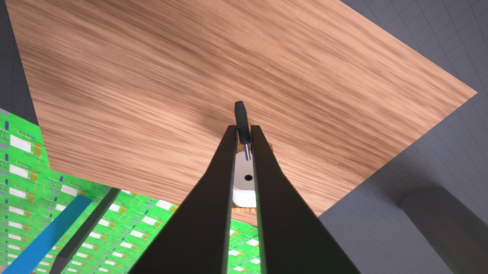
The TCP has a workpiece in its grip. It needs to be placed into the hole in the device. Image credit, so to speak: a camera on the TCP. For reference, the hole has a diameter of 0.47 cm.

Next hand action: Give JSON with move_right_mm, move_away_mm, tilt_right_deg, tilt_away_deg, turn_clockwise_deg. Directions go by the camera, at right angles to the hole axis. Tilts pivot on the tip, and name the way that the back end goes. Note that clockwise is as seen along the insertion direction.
{"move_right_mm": 0.4, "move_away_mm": -2.5, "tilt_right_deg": 9, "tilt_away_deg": -6, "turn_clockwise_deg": 0}

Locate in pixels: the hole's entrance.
[248, 177]

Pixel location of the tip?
[248, 159]

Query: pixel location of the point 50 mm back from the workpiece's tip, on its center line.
[238, 103]

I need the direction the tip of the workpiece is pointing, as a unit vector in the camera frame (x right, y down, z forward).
[0.15, 0.87, 0.47]

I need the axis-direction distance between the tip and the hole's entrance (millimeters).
19 mm

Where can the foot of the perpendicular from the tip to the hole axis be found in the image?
[248, 161]

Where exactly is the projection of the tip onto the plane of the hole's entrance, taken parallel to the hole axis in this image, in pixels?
[248, 175]

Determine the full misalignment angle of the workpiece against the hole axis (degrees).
10°
